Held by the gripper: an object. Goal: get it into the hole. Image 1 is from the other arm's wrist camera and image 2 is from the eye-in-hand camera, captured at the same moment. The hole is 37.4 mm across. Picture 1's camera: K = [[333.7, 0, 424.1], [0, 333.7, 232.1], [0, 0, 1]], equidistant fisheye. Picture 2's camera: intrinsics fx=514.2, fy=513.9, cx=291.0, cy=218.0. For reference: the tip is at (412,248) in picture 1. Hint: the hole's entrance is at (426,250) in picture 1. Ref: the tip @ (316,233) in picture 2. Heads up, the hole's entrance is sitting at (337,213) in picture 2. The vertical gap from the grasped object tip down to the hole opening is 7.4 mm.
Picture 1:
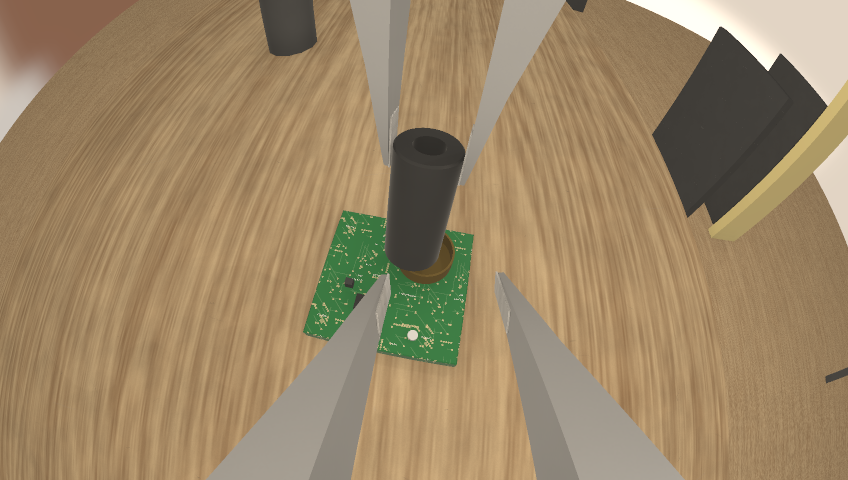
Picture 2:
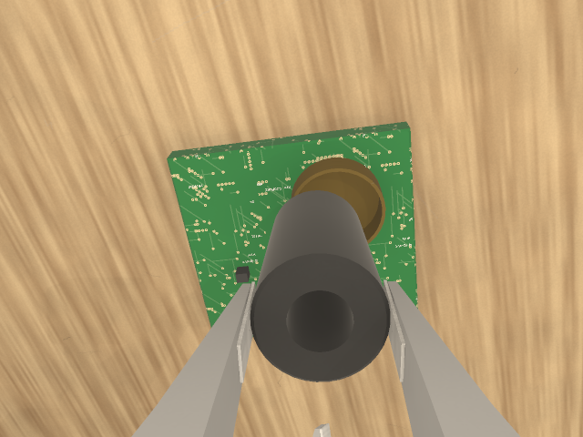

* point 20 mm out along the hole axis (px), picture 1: (428,235)
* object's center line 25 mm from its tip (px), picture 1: (416,223)
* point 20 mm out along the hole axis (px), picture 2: (339,235)
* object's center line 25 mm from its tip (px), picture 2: (317,252)
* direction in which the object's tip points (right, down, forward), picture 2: [0.04, -0.25, 0.97]
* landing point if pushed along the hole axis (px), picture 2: (316,225)
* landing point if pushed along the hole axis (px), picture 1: (411,253)
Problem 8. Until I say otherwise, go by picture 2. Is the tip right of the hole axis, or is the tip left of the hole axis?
left
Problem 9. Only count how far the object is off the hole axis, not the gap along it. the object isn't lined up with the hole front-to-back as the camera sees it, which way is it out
back, away from the camera
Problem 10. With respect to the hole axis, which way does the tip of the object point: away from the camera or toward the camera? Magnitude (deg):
away, 12 degrees
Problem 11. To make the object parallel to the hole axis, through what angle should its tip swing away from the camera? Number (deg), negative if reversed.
-12
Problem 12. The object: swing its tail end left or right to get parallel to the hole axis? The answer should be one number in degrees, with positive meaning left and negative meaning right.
1
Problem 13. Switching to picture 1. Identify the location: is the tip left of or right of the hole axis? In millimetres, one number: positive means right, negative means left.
-10
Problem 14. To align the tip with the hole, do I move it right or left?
right
